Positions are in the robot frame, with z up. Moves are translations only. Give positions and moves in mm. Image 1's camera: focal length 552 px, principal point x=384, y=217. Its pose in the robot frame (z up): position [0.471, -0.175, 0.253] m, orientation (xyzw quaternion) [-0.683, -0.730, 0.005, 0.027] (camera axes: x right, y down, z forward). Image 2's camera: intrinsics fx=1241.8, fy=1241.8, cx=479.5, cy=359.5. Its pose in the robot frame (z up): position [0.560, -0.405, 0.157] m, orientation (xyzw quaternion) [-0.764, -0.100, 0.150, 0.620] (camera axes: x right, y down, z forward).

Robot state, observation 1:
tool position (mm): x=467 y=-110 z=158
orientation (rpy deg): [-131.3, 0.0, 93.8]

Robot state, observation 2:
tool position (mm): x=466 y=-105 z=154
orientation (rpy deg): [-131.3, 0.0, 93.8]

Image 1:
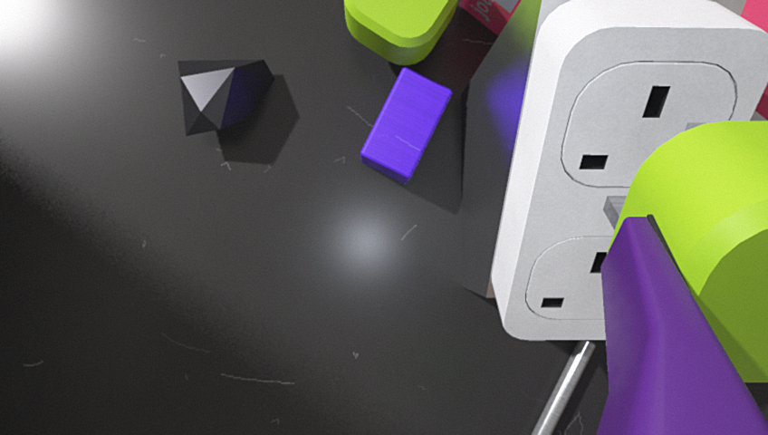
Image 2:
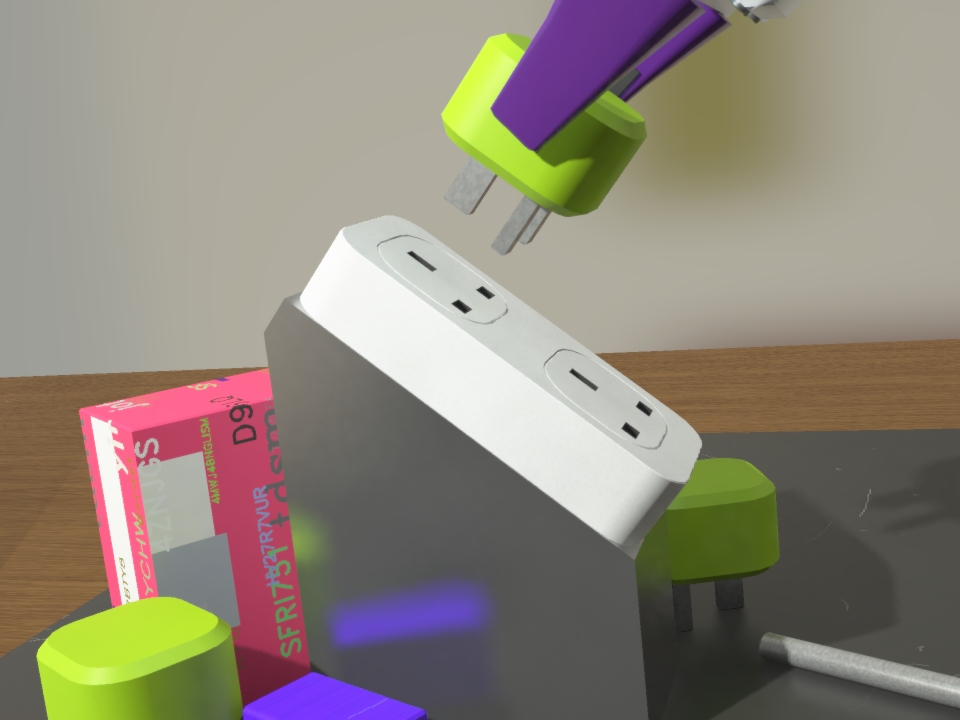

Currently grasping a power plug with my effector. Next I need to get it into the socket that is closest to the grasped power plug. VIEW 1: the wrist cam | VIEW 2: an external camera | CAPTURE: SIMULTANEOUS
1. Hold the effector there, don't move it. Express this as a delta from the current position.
x=0 y=0 z=0
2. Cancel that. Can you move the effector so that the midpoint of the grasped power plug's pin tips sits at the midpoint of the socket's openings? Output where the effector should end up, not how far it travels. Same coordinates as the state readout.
x=455 y=-106 z=141
